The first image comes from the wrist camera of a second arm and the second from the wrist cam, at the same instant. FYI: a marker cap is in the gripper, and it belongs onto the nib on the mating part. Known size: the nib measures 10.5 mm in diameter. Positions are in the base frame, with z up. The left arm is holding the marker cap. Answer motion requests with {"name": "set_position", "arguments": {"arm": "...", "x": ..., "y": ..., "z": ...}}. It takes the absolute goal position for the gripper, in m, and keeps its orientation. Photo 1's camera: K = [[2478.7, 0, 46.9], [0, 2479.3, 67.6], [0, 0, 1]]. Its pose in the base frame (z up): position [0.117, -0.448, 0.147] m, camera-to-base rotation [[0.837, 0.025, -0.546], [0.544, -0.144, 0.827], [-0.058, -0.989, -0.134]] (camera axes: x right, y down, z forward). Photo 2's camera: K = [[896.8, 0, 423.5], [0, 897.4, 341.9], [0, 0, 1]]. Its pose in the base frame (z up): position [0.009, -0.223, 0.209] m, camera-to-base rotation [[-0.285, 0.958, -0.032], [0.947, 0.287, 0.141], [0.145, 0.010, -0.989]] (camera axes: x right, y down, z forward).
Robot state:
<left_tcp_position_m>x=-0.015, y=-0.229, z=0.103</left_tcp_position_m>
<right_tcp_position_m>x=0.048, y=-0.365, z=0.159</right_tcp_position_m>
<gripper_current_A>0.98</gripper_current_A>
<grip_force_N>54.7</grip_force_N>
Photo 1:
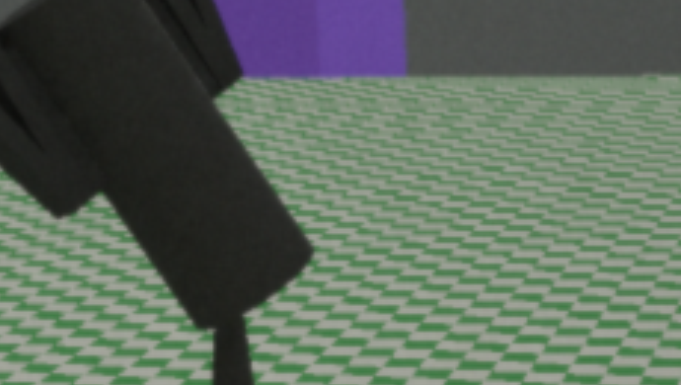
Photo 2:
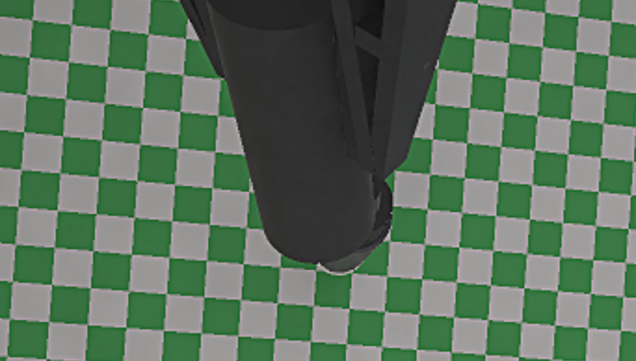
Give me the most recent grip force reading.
54.7 N

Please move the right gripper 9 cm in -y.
{"name": "set_position", "arguments": {"arm": "right", "x": 0.048, "y": -0.455, "z": 0.159}}

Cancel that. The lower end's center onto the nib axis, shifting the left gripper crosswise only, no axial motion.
{"name": "set_position", "arguments": {"arm": "left", "x": -0.021, "y": -0.224, "z": 0.103}}
